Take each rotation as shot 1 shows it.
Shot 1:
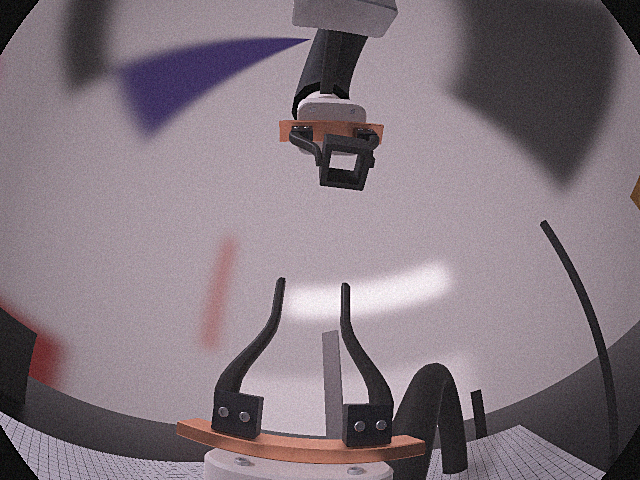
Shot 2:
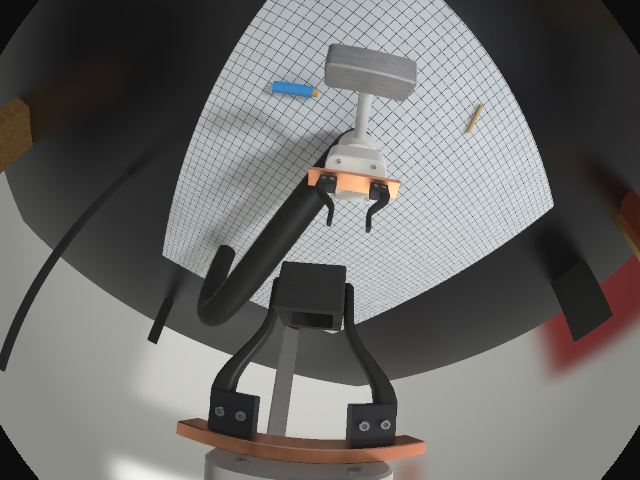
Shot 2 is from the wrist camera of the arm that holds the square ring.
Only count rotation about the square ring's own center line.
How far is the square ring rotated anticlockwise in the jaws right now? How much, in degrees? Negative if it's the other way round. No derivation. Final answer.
-6

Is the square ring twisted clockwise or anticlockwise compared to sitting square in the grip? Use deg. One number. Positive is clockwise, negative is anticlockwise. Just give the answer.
+6

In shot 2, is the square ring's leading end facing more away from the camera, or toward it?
Away
